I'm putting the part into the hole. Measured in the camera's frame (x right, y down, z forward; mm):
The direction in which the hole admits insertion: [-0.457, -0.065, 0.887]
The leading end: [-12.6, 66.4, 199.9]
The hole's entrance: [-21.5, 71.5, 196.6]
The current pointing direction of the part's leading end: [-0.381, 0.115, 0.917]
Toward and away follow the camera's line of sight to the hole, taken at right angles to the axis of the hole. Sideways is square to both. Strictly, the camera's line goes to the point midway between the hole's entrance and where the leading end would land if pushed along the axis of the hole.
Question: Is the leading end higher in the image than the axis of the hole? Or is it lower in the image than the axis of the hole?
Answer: Higher
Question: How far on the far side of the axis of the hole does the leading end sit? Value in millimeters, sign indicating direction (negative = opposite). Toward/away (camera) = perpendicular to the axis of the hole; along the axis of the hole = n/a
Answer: 2.6
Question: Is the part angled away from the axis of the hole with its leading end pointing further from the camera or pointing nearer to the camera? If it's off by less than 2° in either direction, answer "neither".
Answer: Further
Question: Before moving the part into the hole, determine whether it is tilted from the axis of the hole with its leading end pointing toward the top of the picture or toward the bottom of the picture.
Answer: Down
